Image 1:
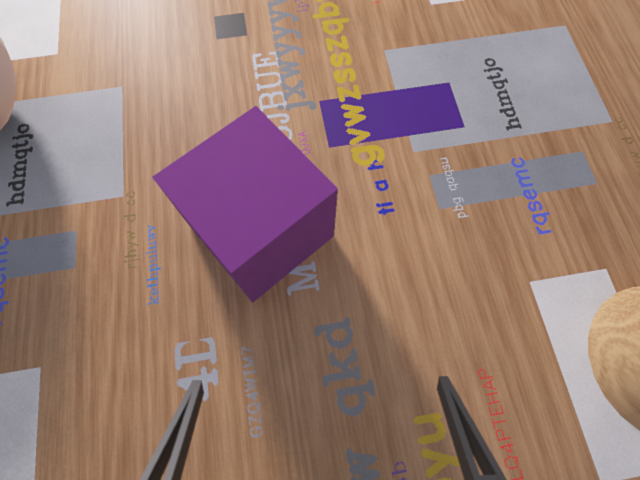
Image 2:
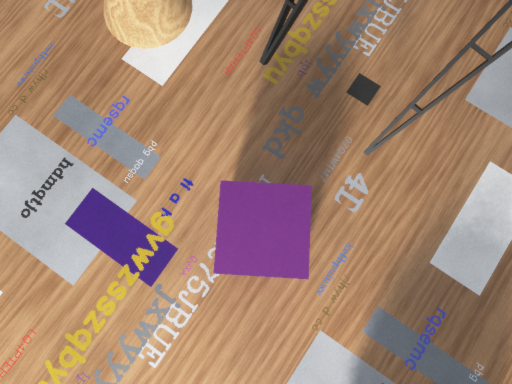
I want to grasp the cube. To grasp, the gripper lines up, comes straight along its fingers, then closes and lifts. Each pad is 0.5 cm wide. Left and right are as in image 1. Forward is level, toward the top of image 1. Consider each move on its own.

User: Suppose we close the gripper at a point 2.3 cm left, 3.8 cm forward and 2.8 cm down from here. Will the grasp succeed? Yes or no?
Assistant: No

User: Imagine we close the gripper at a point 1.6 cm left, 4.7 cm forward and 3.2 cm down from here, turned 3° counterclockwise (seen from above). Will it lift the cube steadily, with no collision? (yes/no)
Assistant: no
